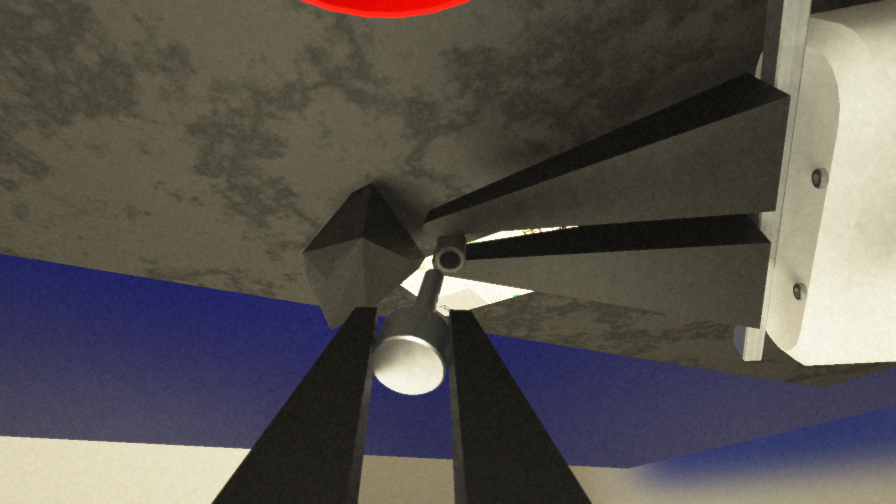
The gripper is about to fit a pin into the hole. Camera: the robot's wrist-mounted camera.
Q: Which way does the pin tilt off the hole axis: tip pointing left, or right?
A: Right
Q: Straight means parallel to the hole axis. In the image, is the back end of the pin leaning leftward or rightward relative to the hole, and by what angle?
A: Leftward, 6°
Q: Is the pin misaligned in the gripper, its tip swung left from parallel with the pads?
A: No
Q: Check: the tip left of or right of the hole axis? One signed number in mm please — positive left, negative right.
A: 5
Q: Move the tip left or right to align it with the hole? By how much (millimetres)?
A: Right, 5 mm
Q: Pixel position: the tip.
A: (434, 276)
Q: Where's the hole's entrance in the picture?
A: (450, 260)
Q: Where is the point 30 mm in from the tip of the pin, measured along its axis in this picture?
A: (414, 342)
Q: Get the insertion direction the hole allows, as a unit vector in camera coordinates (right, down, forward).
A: [0.05, -0.49, 0.87]
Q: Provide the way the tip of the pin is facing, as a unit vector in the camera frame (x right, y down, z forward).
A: [0.15, -0.48, 0.87]
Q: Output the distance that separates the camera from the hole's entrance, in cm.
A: 15.4 cm
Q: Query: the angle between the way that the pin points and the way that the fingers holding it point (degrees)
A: 10°
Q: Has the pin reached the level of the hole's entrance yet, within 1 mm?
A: No
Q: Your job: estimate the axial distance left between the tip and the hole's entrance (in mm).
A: 9 mm
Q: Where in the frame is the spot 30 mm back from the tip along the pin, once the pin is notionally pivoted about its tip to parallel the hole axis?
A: (426, 344)
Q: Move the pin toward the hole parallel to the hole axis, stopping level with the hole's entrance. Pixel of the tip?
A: (435, 260)
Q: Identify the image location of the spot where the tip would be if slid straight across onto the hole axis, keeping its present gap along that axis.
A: (449, 277)
